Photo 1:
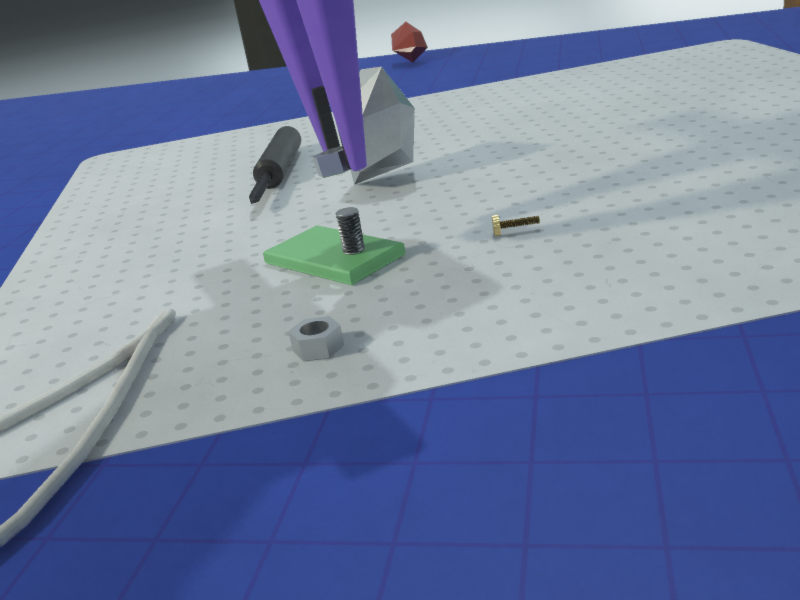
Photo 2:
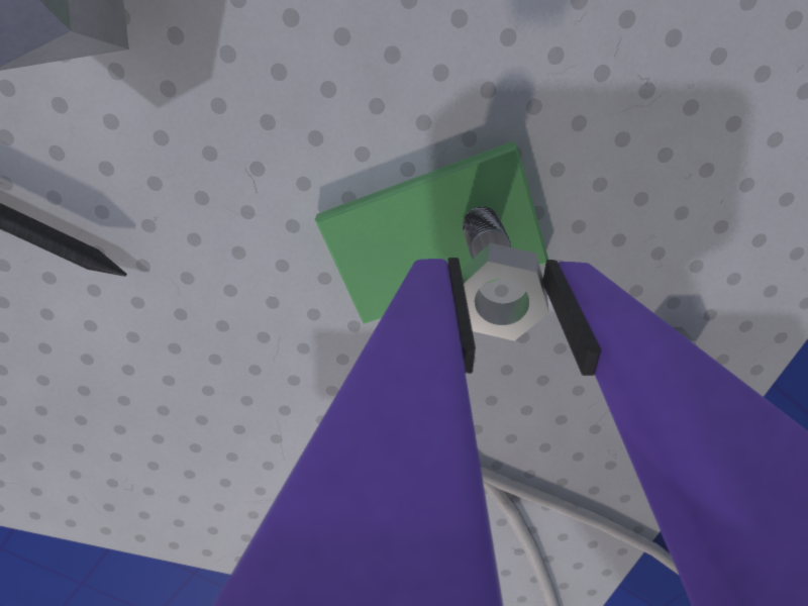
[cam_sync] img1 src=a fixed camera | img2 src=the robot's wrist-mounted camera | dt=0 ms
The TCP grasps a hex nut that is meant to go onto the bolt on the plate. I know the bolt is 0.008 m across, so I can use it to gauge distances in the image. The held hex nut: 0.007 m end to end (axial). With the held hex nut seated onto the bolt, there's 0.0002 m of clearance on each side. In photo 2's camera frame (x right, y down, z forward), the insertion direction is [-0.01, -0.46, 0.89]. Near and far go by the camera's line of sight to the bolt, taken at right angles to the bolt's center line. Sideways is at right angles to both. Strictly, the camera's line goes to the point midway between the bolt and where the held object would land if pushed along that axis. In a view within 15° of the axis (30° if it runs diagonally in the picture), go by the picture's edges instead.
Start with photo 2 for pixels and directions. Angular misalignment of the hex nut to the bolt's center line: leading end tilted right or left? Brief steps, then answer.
Leading end at [502, 281]
10 mm back along its center line: [501, 313]
If it were straight, that would be at [513, 309]
The difference has a component of 13.0 px left
At about 6.79 px/mm, that's 13.0 / 6.79 = 1.9 mm
Its tail end leans asin(1.9 / 10) = 11° that way, so its leading end points right
So: Right

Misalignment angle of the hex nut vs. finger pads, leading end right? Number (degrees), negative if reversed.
+10
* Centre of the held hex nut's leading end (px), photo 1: [339, 170]
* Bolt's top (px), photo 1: [346, 211]
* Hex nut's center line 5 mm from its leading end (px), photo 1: [334, 156]
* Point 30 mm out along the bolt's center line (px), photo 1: [330, 122]
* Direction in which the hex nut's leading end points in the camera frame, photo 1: [0.29, 0.91, 0.31]
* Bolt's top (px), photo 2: [490, 249]
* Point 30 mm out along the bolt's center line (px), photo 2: [521, 329]
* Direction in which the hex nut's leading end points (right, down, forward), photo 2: [0.17, -0.51, 0.84]
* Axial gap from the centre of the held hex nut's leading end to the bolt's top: 13.9 mm
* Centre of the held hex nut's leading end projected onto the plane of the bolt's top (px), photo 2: [490, 249]
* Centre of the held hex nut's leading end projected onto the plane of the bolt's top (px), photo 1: [346, 211]
